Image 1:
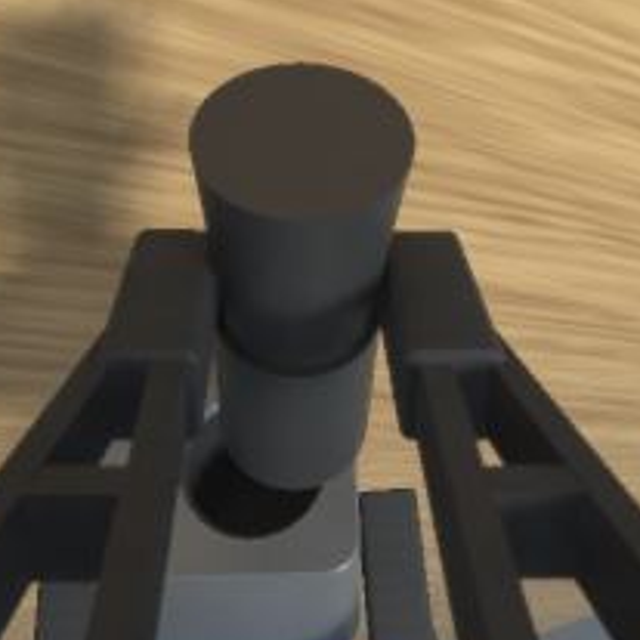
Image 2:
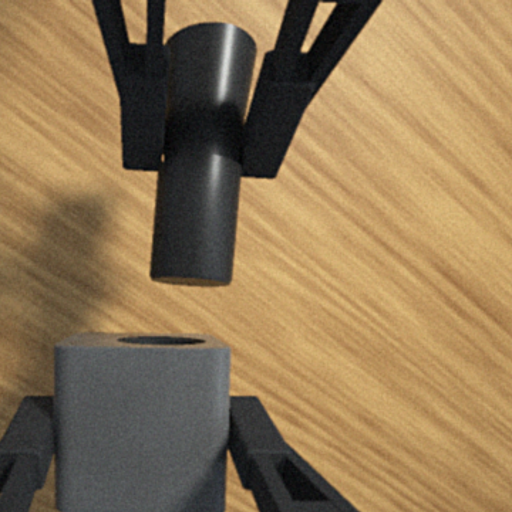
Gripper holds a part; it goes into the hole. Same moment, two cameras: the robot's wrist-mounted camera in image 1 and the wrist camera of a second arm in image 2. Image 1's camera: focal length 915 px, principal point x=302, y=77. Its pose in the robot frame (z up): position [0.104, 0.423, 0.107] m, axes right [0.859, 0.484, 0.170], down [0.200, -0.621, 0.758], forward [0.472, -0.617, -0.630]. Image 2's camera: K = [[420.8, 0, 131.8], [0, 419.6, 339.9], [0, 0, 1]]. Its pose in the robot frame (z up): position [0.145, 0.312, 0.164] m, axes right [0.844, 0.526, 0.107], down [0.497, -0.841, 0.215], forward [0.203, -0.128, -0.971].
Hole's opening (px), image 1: x=252, y=459
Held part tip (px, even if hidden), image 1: x=293, y=420
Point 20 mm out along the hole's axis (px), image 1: x=240, y=394
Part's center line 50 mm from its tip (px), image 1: x=301, y=157
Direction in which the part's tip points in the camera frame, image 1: [-0.02, 0.76, 0.65]
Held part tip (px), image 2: x=189, y=282
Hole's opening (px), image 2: x=161, y=340
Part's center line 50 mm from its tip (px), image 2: x=207, y=68
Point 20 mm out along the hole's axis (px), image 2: x=162, y=257
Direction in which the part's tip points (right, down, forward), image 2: [-0.08, 1.00, 0.04]
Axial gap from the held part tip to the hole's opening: 14.1 mm
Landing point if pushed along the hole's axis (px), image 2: x=188, y=341
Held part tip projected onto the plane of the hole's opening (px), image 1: x=298, y=465

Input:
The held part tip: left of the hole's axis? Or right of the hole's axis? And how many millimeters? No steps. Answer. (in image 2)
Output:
Right, 6.7 mm

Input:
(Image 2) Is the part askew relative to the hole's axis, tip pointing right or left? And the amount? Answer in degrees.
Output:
Left, 3 deg

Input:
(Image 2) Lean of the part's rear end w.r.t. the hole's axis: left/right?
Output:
Right

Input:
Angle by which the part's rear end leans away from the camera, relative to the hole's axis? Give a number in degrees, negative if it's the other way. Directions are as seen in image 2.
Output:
4

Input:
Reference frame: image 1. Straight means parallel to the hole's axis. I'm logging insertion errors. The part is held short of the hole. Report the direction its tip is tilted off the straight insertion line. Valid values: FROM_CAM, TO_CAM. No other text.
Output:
TO_CAM

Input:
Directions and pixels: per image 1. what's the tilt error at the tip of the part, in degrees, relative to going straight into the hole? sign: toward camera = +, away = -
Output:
+3°
